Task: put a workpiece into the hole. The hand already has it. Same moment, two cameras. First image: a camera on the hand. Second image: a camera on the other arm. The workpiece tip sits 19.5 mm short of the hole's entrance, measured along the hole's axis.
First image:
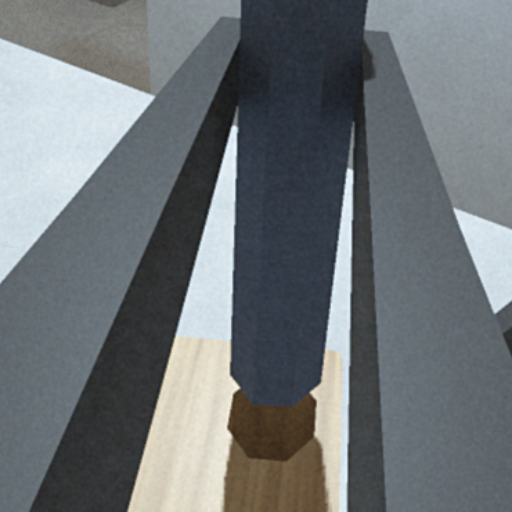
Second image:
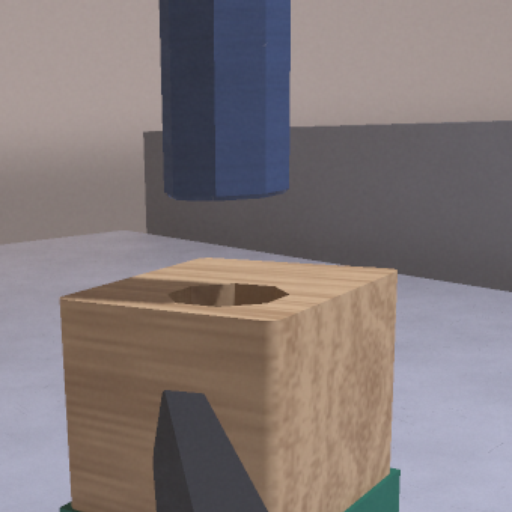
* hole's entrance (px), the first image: (272, 414)
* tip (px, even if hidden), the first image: (277, 364)
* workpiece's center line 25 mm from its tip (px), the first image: (282, 291)
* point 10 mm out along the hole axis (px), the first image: (274, 389)
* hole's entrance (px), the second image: (226, 294)
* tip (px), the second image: (225, 195)
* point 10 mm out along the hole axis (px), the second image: (226, 244)
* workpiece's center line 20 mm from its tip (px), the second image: (224, 87)
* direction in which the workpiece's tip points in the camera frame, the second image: [0.06, 0.96, 0.26]
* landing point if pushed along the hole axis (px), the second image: (226, 294)
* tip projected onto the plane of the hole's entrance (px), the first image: (273, 414)
